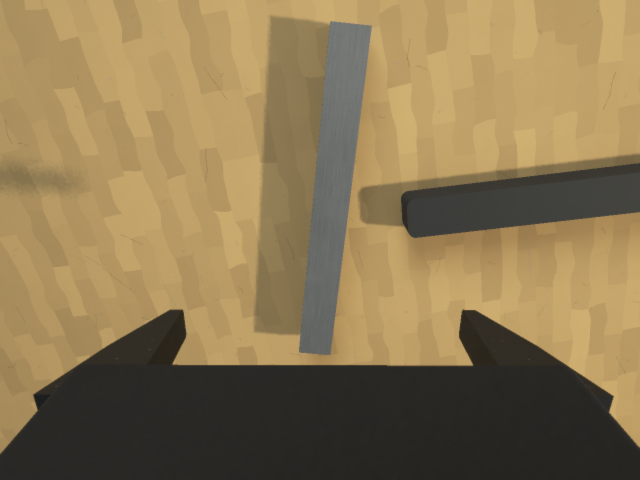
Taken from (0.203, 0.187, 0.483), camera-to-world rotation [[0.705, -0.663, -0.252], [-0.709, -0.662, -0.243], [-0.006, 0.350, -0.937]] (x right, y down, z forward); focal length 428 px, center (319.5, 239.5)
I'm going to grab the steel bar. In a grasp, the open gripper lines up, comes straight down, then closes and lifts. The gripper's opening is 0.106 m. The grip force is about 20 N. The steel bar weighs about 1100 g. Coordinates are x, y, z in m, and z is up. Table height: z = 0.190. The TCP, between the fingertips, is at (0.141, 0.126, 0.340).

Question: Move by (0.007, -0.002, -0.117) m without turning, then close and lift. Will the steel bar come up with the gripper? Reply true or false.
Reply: false

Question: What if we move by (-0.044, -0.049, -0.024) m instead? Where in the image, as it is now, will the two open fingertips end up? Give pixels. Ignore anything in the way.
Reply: (222, 412) and (438, 413)

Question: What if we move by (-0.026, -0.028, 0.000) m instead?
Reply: (198, 402) and (452, 403)

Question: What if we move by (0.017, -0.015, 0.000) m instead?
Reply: (242, 319) and (518, 320)
